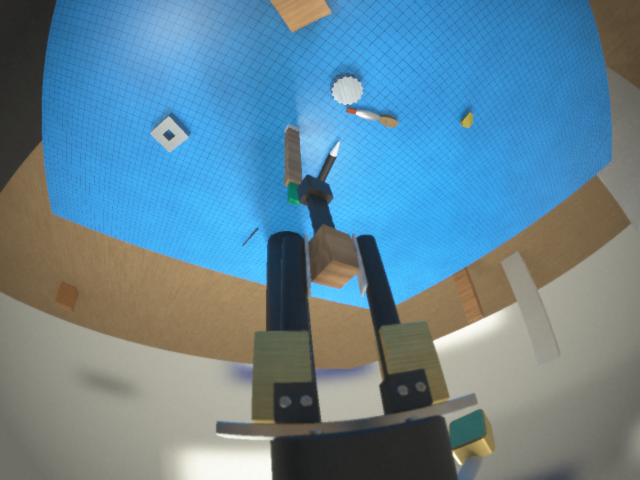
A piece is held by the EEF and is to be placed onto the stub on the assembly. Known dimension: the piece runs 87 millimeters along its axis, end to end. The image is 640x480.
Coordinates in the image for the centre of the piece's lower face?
(312, 186)
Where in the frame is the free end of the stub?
(294, 201)
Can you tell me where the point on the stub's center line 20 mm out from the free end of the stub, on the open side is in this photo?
(294, 219)
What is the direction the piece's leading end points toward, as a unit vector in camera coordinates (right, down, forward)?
[-0.17, -0.71, 0.68]
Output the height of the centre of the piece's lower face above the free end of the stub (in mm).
2 mm
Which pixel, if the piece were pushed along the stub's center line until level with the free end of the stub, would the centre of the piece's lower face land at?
(312, 185)
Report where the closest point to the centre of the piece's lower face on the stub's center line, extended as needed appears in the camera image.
(294, 203)
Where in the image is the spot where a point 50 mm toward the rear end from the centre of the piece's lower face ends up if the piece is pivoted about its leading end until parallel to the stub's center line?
(318, 236)
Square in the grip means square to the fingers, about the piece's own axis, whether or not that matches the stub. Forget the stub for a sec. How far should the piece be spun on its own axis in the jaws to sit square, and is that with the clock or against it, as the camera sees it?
31 degrees against the clock
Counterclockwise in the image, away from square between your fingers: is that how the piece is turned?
No
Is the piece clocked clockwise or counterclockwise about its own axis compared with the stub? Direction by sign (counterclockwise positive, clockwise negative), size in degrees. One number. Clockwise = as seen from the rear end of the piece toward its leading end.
-3
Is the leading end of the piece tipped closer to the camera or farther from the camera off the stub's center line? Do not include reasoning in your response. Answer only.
Farther
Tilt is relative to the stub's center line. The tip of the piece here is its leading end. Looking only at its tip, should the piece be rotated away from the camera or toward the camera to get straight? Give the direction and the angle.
Toward the camera, 7°
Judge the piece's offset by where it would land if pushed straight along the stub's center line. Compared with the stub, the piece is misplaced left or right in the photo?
Right
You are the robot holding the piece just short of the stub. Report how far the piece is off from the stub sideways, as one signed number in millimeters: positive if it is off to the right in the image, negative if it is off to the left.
+16 mm
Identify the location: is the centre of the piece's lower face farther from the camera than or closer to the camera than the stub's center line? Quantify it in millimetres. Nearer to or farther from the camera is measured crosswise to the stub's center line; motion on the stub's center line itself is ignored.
Closer, 17 mm
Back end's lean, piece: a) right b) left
a
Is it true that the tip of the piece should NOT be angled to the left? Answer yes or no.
yes
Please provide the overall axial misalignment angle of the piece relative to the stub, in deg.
8°
